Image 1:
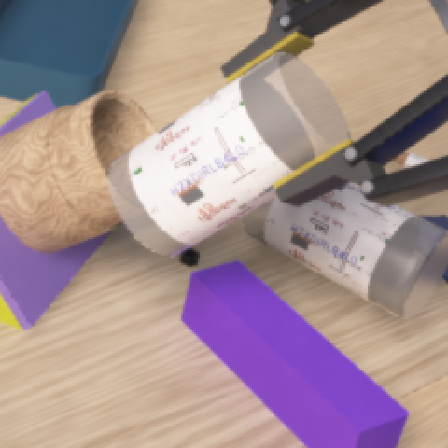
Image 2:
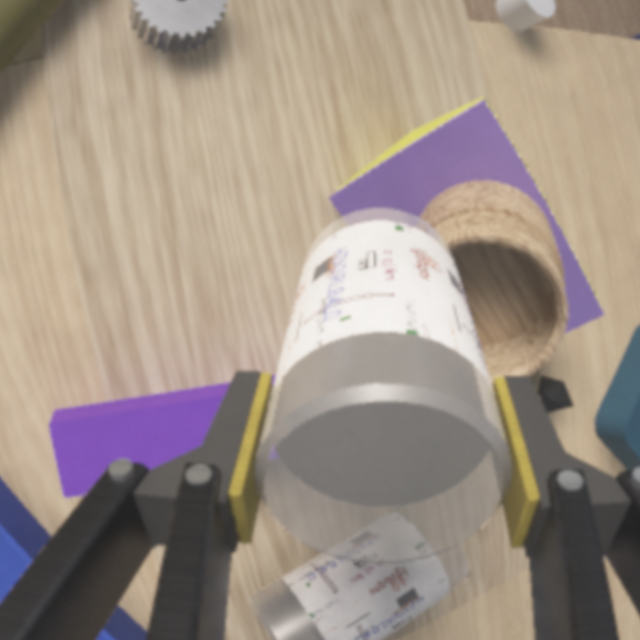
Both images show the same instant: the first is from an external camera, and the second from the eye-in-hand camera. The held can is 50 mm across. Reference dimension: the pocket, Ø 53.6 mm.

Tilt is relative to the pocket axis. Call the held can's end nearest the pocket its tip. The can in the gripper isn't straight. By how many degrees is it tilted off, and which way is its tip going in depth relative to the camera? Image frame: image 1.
4°, tip toward the camera

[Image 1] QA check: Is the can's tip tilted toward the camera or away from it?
The tip is tilted 4° toward the camera.

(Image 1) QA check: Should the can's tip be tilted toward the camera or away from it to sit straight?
The tip should be tilted 4° away from the camera.

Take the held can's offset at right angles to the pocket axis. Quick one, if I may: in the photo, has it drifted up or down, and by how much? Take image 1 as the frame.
Down, 27.6 mm

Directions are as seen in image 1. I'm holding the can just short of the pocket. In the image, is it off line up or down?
down

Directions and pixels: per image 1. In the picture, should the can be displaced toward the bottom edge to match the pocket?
No

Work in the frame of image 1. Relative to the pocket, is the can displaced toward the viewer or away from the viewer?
Toward the viewer

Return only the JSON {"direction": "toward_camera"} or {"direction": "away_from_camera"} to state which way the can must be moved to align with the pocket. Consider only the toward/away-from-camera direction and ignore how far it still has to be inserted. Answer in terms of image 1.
{"direction": "away_from_camera"}

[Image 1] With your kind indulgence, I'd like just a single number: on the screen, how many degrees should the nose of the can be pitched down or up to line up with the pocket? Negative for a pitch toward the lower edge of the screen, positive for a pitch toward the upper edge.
+9°
